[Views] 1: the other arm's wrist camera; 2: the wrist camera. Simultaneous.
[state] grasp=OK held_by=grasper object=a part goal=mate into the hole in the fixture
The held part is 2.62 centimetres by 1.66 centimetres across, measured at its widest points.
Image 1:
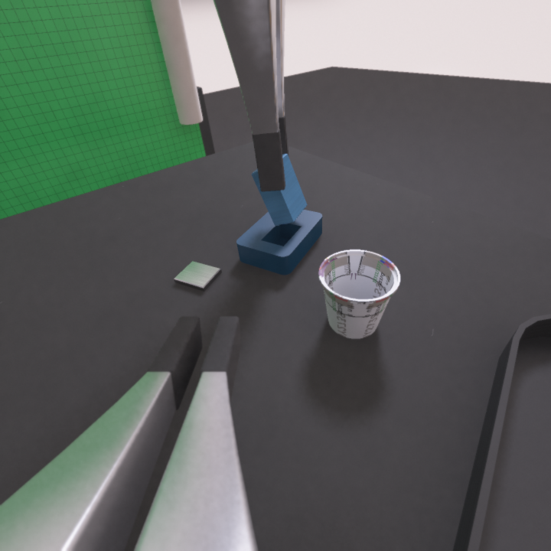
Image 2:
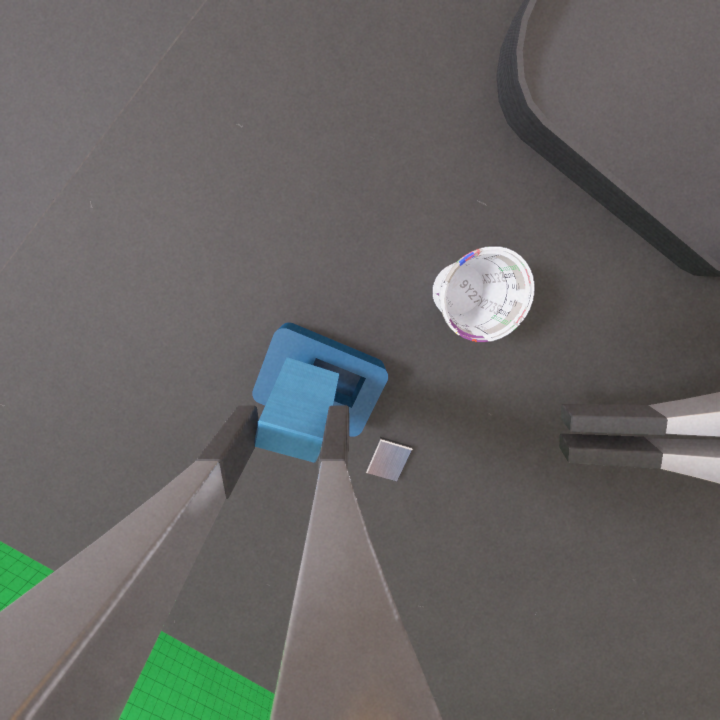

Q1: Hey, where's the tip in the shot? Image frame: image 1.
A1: [291, 215]
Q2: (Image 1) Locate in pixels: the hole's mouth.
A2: [281, 233]
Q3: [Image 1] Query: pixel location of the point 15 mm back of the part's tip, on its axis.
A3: [283, 197]
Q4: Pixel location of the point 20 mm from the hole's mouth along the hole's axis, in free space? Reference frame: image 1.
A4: [279, 208]
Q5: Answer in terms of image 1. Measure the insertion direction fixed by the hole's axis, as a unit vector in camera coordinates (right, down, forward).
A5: [0.08, 0.76, 0.65]
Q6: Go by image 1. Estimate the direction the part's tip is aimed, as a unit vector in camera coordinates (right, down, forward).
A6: [0.40, 0.79, 0.47]
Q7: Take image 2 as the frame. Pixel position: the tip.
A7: [309, 376]
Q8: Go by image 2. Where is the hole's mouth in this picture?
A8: [334, 383]
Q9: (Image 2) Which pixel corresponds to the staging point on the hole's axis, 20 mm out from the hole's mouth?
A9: [333, 399]
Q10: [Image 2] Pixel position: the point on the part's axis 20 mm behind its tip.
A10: [300, 405]
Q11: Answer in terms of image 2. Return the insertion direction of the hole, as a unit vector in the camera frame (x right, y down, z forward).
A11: [-0.05, -0.31, 0.95]
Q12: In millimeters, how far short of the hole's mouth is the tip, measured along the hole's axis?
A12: 7 mm
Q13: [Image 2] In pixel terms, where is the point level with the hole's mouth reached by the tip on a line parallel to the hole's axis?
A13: [311, 371]
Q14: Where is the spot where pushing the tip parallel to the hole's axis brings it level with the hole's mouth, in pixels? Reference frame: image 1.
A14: [292, 224]
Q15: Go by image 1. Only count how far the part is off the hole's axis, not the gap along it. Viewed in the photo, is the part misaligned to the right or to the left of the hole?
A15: Right
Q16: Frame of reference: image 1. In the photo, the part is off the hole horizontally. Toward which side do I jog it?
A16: The left side
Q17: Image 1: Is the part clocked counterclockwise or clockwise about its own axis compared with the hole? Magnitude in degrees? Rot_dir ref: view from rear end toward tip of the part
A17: 4 degrees counterclockwise
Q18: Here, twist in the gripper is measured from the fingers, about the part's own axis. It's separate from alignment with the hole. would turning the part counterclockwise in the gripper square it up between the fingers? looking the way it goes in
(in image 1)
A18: yes
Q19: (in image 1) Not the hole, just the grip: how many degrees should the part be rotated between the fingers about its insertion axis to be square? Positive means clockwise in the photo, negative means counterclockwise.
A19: -19°
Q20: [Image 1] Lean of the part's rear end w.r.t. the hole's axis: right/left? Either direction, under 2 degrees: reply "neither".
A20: left
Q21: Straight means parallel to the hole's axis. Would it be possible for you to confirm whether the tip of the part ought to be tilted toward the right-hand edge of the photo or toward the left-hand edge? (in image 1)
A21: It ought to be tilted toward the left-hand edge.
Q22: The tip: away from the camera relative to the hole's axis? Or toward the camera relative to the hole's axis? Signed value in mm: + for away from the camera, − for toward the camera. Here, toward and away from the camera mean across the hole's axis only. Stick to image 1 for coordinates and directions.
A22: 11
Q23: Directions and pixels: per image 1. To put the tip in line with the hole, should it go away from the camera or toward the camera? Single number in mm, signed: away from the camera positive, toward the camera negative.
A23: -11
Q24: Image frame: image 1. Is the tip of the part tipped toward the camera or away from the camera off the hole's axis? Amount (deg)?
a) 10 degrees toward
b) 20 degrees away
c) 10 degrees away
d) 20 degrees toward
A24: a
